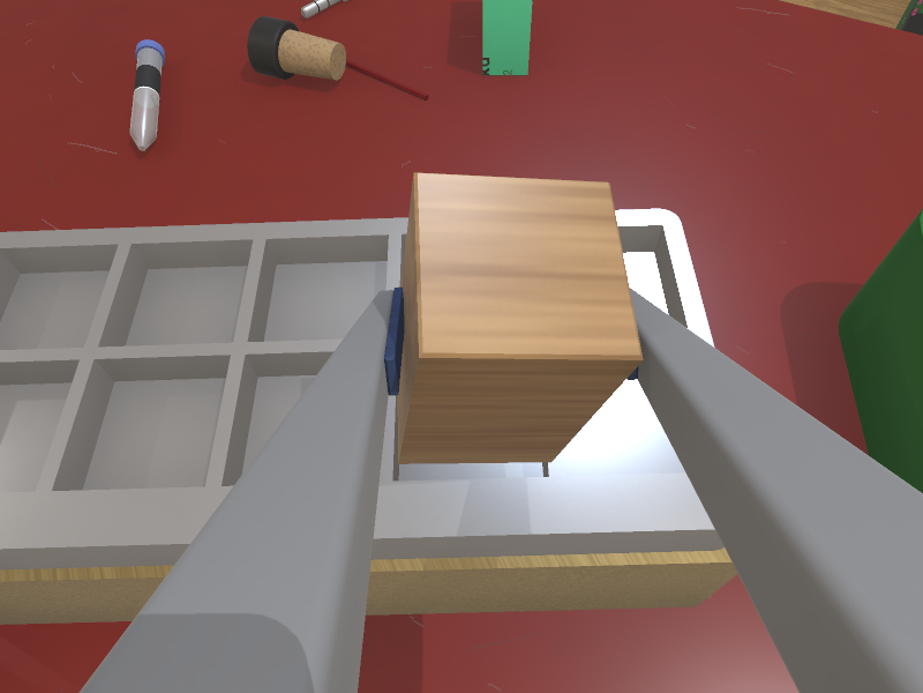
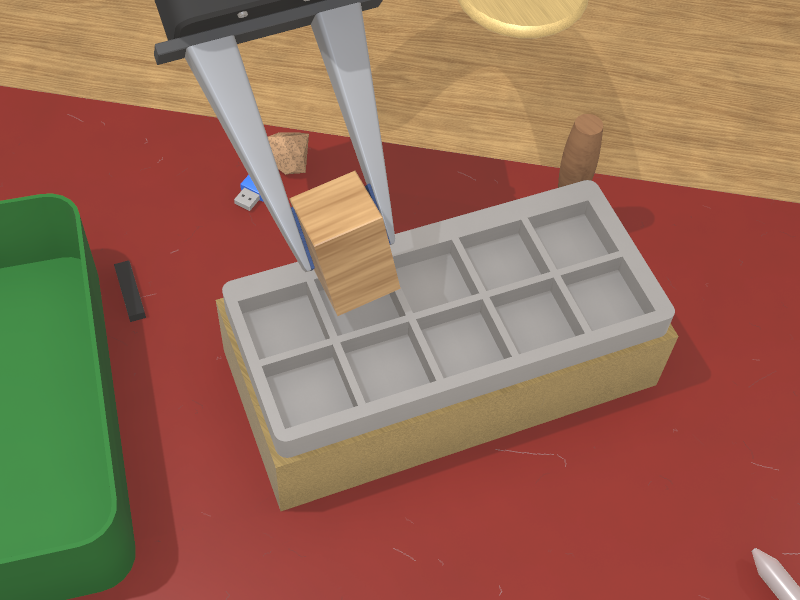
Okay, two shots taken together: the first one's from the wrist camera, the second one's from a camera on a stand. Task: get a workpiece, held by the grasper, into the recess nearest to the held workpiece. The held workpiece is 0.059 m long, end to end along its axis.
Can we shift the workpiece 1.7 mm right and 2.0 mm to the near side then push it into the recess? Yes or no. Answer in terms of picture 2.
No. Tilt the workpiece's top 11 degrees right and 3 degrees to the near side, pivoting on its leading end. Turn it 2 degrees clockwise, as seen from its top. Then make that move, and push it straight in.
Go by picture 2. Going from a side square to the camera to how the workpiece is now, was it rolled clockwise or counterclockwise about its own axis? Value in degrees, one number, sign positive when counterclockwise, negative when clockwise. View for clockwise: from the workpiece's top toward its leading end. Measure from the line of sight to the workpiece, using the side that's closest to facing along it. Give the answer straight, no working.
9
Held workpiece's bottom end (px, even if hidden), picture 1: (471, 392)
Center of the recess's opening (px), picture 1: (468, 409)
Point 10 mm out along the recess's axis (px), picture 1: (467, 390)
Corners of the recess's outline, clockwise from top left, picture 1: (397, 349), (536, 344), (549, 476), (392, 481)
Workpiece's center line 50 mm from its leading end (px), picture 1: (513, 286)
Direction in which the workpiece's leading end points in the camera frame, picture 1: [-0.13, 0.44, 0.89]
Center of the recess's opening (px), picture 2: (359, 297)
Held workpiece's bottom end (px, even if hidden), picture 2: (356, 279)
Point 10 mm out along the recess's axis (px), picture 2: (359, 286)
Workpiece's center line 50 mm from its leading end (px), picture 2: (338, 218)
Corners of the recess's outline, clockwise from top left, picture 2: (313, 279), (380, 260), (406, 315), (337, 336)
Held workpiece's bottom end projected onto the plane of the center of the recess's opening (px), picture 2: (356, 294)
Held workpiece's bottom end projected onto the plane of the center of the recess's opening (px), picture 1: (472, 417)
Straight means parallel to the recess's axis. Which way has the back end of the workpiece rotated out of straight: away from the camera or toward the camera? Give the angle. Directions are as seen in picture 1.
Toward the camera, 7°
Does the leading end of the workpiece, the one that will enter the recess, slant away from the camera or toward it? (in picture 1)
away
